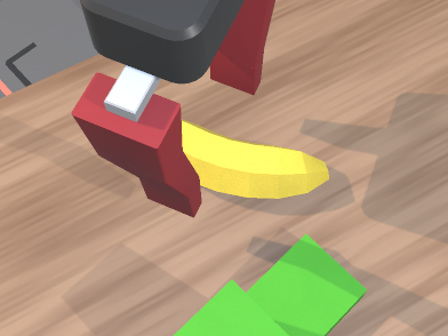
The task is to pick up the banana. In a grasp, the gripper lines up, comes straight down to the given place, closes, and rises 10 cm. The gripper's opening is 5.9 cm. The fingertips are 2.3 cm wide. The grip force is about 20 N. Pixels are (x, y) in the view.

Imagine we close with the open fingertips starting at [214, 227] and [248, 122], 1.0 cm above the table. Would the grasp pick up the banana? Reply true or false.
true
